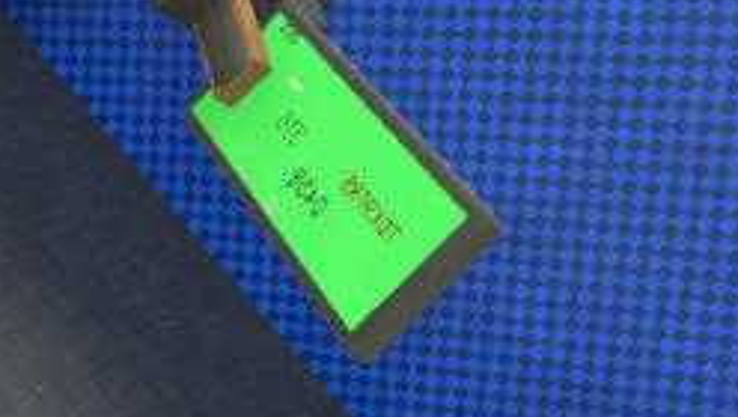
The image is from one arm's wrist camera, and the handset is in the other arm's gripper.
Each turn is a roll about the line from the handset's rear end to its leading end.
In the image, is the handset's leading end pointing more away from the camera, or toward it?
toward
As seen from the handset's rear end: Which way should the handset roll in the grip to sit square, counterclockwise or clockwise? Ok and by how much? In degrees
6.6° clockwise
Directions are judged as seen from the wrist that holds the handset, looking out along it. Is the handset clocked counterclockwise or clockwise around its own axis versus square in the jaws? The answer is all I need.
counterclockwise
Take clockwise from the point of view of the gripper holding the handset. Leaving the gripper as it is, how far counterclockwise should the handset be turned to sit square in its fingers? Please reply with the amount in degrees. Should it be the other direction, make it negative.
-6.6
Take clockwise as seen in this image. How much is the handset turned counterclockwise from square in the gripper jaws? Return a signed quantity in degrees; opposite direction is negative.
-6.6
